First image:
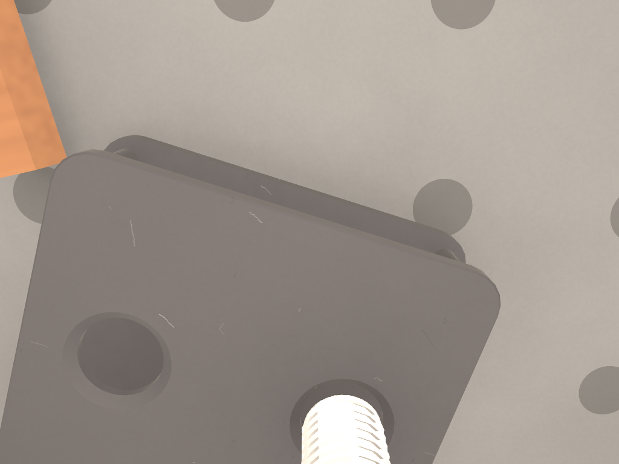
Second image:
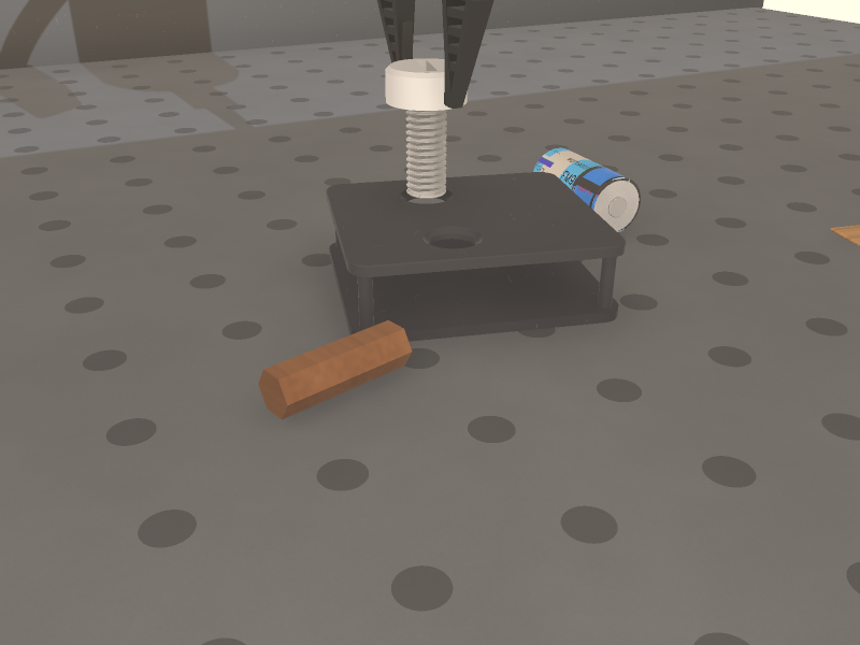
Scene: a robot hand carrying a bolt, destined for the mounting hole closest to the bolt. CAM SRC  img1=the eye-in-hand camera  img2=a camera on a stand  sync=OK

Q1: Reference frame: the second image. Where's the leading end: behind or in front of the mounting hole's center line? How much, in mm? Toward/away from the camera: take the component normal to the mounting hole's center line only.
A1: 0.1 mm in front
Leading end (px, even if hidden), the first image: (342, 428)
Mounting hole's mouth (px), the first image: (341, 425)
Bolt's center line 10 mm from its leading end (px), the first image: (345, 461)
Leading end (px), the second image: (426, 192)
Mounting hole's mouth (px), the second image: (426, 194)
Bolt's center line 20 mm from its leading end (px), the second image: (426, 142)
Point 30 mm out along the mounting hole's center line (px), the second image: (426, 118)
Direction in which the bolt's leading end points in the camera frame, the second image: [0.00, 0.89, 0.46]
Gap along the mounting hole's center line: 1.1 mm
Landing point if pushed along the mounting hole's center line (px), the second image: (426, 195)
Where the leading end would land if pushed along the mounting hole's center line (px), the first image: (341, 425)
